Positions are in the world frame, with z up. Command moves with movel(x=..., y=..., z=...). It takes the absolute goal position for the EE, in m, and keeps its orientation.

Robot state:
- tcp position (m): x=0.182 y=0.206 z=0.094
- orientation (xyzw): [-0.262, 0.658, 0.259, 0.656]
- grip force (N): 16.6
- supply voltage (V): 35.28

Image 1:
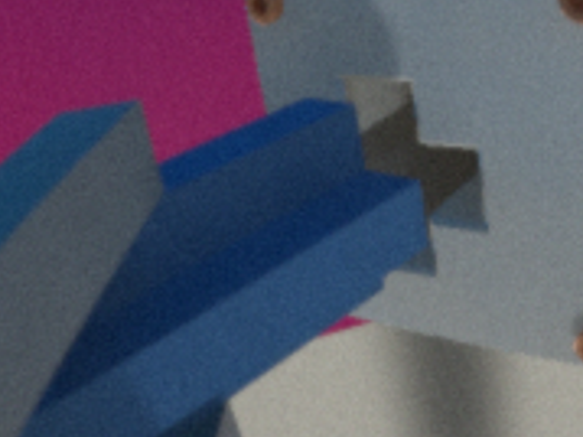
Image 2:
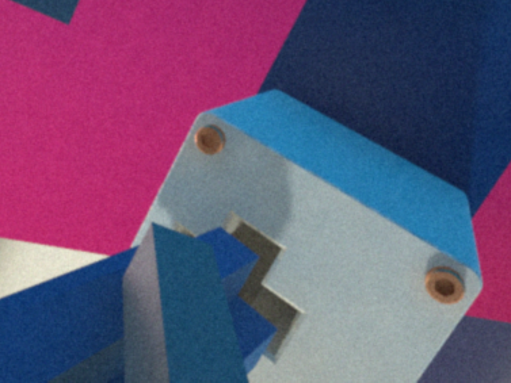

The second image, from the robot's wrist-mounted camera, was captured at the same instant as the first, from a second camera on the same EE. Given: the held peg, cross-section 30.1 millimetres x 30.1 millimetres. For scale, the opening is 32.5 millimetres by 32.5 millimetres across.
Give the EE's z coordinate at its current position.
0.094
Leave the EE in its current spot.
movel(x=0.182, y=0.206, z=0.094)
